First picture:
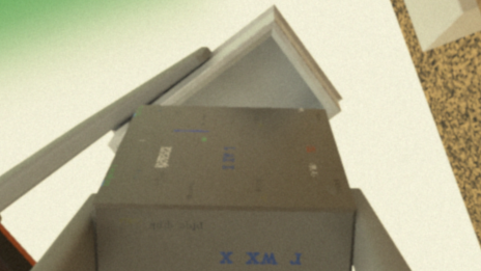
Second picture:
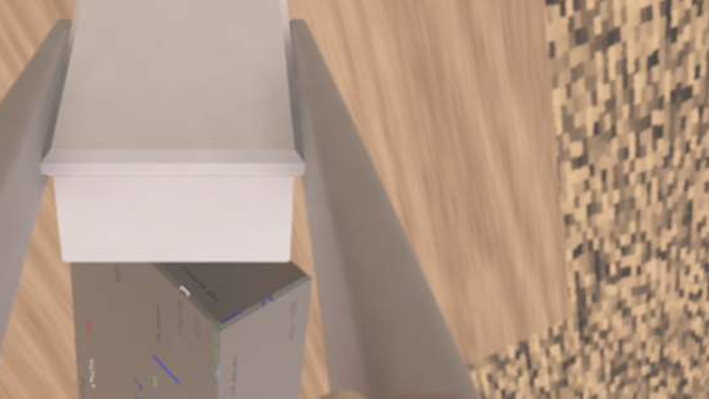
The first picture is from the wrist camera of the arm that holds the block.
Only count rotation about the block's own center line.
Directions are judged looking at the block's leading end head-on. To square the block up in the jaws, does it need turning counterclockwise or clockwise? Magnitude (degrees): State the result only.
2.5° clockwise
